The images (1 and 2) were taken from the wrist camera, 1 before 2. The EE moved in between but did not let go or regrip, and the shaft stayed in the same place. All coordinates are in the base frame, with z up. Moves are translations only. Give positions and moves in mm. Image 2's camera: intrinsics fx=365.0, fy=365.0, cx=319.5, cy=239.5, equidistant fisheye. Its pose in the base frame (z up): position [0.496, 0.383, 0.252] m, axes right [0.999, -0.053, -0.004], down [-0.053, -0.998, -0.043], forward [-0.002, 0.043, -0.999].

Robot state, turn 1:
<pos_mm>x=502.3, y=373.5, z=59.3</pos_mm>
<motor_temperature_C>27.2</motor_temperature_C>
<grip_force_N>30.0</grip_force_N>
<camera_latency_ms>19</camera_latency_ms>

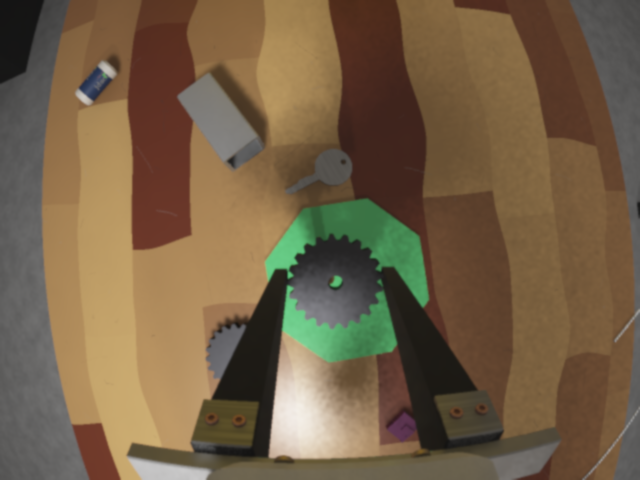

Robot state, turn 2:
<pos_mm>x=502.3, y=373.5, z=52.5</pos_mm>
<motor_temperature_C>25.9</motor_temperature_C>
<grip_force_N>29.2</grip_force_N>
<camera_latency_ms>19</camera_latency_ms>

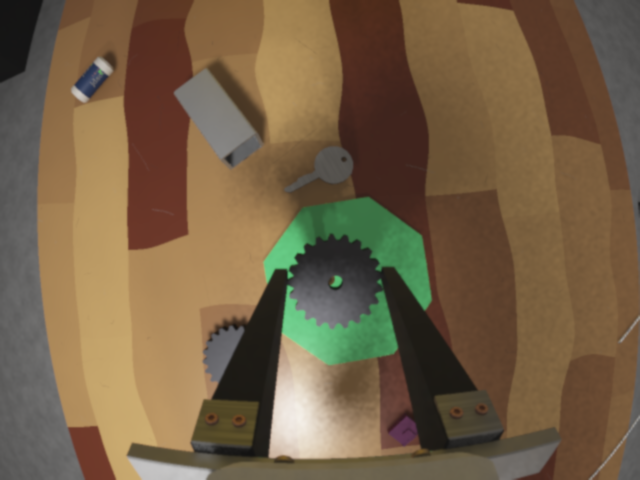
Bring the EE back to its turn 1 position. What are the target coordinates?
x=502.3, y=373.5, z=59.3

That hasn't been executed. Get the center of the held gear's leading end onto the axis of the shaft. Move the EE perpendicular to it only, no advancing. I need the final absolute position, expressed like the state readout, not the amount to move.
x=499.0, y=373.6, z=52.5

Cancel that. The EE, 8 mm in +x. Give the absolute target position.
x=510.3, y=373.5, z=52.5
